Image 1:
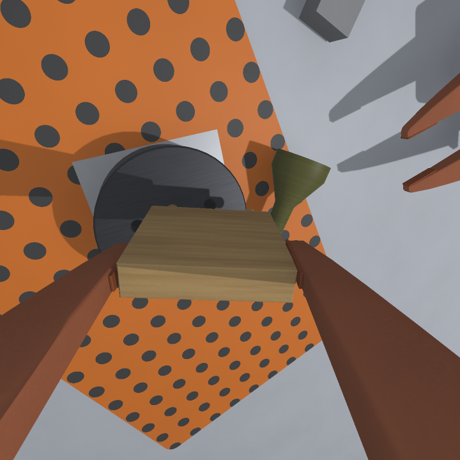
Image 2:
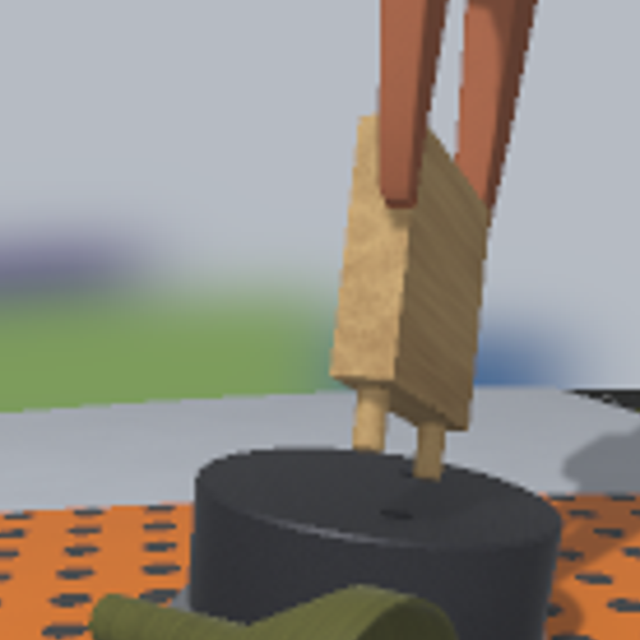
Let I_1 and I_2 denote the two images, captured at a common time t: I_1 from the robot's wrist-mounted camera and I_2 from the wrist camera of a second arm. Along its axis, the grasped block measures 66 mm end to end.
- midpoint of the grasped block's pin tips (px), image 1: (211, 211)
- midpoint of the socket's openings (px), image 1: (175, 215)
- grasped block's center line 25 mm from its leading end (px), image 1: (210, 231)
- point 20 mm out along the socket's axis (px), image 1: (182, 225)
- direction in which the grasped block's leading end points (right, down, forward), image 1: [-0.04, -0.40, 0.92]
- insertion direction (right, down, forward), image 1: [-0.35, -0.29, 0.89]
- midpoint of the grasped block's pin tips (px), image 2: (399, 466)
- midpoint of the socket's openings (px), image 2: (405, 492)
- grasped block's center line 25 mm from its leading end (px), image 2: (412, 347)
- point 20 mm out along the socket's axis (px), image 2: (416, 404)
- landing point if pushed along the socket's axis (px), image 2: (393, 510)
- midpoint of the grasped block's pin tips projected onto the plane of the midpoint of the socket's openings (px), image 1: (206, 207)
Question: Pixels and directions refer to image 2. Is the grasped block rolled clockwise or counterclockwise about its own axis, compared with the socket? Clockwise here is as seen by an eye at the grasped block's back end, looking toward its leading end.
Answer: clockwise
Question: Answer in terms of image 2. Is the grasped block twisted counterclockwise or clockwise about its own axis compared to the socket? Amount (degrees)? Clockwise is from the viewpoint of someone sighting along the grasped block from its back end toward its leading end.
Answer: 15° clockwise
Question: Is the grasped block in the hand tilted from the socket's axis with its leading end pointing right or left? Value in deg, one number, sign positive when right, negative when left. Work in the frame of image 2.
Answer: 1
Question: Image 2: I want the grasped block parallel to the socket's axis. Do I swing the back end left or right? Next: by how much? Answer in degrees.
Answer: 1° right
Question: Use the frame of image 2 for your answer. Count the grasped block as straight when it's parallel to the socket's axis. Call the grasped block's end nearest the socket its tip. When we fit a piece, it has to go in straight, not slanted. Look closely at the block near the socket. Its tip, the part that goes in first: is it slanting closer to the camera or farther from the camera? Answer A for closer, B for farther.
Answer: A
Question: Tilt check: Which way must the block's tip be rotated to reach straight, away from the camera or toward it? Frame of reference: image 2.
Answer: The tip must be rotated 19° away from the camera.
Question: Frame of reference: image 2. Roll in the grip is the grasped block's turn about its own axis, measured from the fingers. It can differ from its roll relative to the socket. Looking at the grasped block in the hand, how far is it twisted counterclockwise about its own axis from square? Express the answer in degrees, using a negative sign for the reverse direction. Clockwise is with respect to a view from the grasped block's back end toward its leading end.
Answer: -5
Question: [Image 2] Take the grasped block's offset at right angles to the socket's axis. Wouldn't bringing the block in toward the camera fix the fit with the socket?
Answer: No
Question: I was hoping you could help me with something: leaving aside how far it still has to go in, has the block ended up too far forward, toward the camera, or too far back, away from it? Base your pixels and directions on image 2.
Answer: forward
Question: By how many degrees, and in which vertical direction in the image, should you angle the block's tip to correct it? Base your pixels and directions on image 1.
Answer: 6° down
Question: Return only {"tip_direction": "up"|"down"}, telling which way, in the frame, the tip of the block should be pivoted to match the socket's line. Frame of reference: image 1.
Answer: {"tip_direction": "down"}
